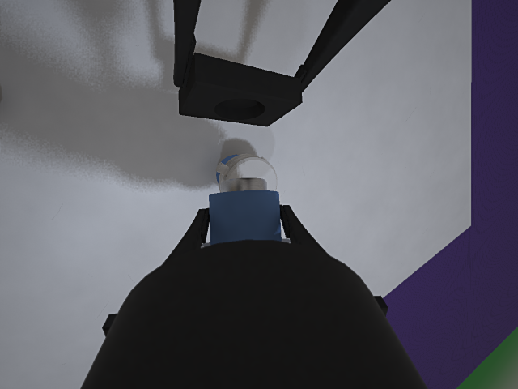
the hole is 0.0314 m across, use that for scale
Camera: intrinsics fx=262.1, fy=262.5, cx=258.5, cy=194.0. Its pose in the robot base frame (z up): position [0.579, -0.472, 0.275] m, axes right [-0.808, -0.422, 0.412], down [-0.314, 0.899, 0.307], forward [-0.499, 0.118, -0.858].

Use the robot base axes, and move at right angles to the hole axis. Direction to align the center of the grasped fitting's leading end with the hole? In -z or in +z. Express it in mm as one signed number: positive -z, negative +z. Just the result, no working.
-5.1
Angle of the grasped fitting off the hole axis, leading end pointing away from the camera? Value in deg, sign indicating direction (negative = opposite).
0
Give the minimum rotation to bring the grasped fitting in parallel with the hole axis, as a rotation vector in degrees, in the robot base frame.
[0, 0, 0]
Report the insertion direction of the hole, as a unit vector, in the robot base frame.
[0.30, -0.86, -0.41]
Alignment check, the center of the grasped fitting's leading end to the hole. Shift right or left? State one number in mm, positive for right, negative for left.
-0.3
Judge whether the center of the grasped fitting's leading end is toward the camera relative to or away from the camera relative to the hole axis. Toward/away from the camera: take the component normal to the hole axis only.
away
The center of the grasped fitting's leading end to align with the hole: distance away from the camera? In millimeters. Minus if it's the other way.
-6.1
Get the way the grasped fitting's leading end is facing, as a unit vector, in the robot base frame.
[0.30, -0.86, -0.41]
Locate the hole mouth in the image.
(239, 110)
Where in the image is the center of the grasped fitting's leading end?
(243, 181)
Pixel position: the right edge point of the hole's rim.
(265, 109)
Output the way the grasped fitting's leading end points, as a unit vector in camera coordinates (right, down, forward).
[-0.05, -0.99, 0.09]
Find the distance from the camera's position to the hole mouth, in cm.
17.1 cm
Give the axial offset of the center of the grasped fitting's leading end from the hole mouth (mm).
43.6 mm
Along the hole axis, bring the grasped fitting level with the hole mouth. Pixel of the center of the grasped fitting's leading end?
(240, 114)
